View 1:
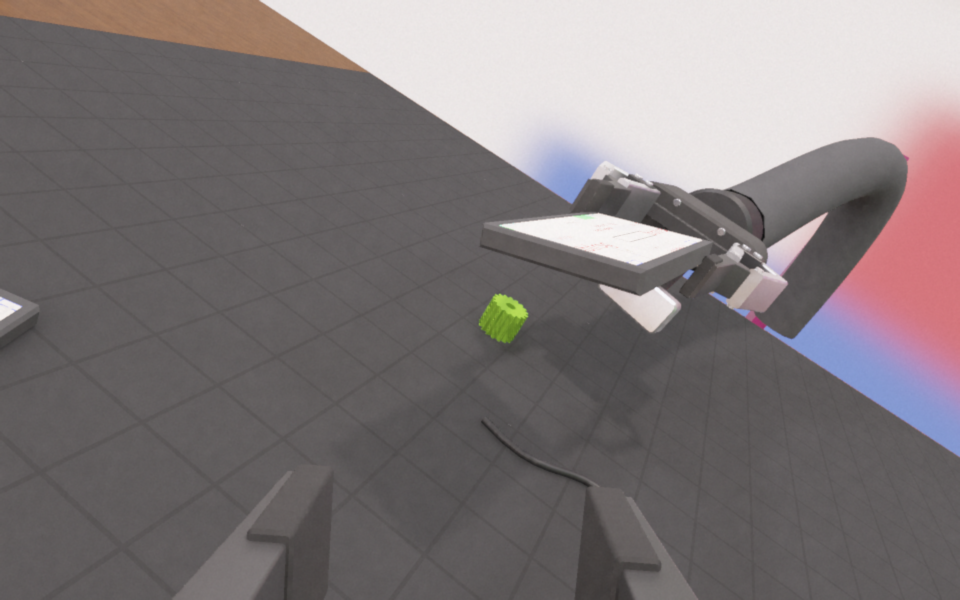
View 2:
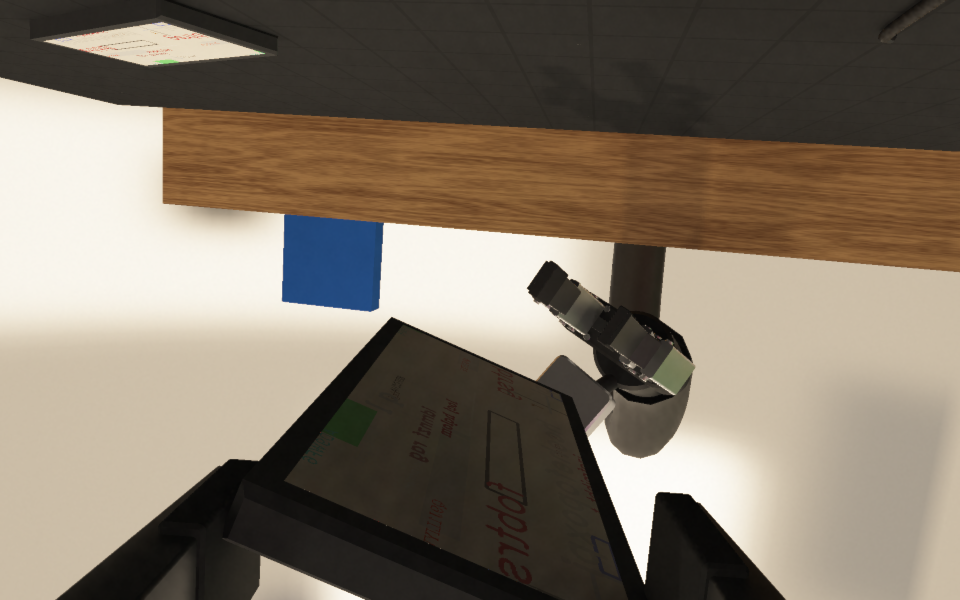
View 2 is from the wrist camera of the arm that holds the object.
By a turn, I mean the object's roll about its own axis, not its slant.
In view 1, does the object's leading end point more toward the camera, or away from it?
Toward
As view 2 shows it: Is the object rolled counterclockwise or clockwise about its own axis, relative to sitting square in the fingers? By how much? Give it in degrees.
20 deg clockwise
